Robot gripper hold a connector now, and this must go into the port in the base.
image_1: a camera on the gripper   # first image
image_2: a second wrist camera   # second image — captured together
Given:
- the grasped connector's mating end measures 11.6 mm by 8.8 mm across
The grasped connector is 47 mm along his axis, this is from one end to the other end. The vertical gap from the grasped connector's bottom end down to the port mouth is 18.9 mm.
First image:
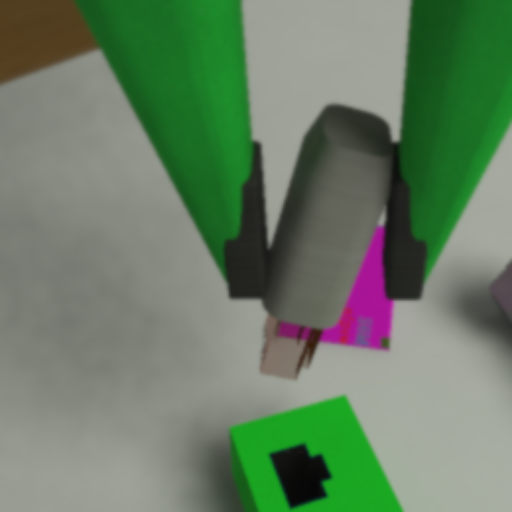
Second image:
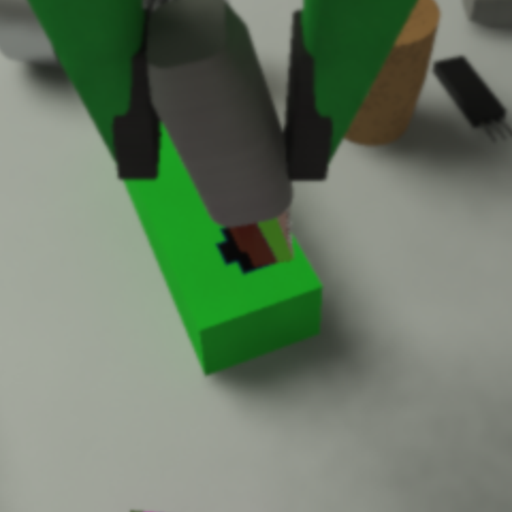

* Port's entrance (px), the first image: (297, 474)
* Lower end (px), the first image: (278, 354)
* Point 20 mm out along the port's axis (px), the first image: (300, 410)
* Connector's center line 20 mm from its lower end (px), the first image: (308, 271)
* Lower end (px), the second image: (272, 235)
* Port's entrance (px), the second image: (248, 245)
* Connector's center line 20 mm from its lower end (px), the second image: (241, 162)
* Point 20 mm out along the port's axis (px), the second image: (245, 175)
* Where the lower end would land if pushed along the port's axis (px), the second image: (273, 299)
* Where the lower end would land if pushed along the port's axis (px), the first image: (278, 417)

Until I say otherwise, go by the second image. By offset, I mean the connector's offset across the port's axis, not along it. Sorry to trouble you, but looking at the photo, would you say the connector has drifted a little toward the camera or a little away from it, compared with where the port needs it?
toward

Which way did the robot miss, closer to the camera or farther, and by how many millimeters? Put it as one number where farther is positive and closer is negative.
-13.0 mm

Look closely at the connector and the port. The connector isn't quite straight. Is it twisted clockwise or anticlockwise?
clockwise

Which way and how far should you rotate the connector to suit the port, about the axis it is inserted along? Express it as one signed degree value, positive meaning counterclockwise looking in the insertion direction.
+21°

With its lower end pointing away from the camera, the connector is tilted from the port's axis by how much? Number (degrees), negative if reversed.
4

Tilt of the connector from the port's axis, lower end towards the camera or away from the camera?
Away

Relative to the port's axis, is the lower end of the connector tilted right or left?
Right

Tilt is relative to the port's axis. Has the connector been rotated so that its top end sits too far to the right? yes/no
no

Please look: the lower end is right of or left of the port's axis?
Right
